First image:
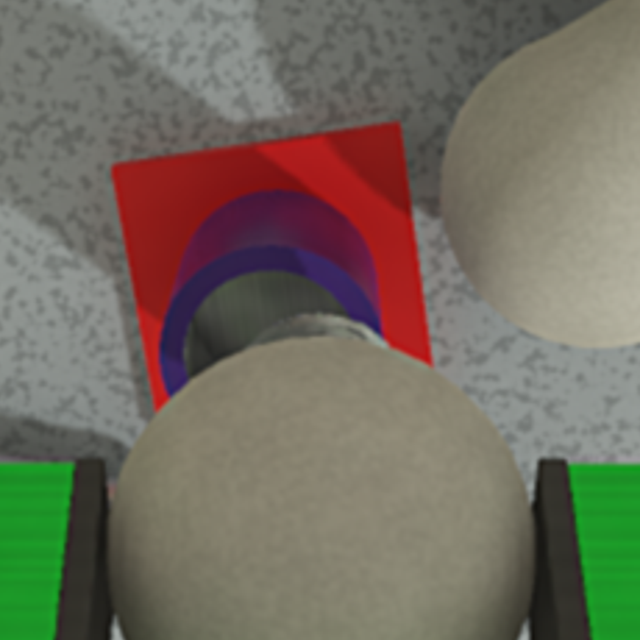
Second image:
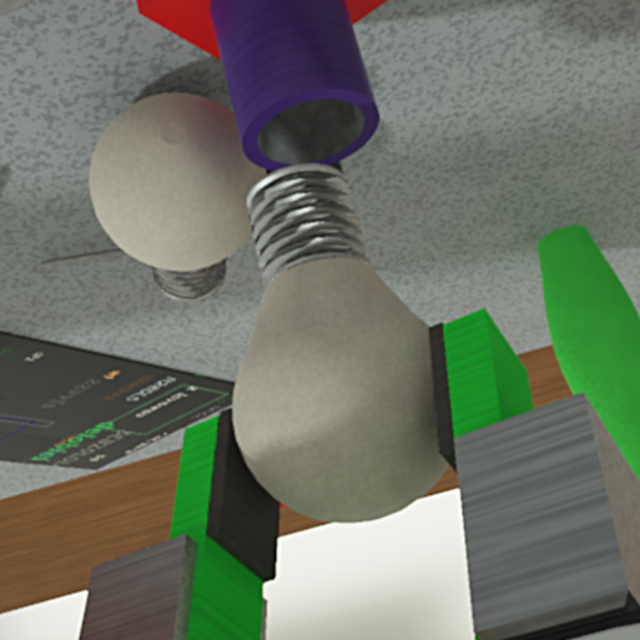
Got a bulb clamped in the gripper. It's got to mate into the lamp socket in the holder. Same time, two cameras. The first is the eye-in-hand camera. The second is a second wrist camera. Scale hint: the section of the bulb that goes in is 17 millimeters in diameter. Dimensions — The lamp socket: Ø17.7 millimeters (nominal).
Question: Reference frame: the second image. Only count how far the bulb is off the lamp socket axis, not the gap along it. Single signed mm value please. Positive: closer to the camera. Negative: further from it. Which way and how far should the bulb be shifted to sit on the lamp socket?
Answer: 1
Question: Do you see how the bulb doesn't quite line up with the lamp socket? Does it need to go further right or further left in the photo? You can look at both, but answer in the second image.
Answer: It needs to go further right.
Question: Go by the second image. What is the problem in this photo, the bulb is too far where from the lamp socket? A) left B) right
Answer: A
